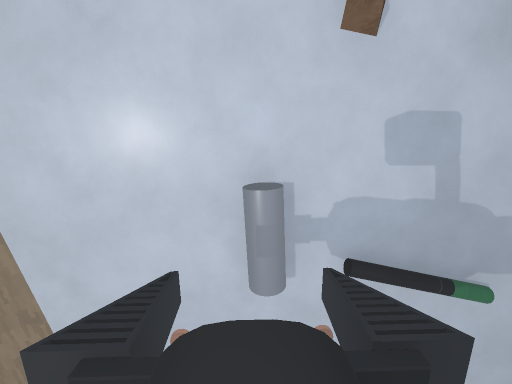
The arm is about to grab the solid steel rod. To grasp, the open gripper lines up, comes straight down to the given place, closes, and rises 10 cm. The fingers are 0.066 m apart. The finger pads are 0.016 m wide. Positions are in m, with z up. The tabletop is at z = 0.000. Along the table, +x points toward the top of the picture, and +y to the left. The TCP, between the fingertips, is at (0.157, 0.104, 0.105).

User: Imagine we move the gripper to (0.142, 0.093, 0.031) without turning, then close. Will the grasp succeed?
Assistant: No
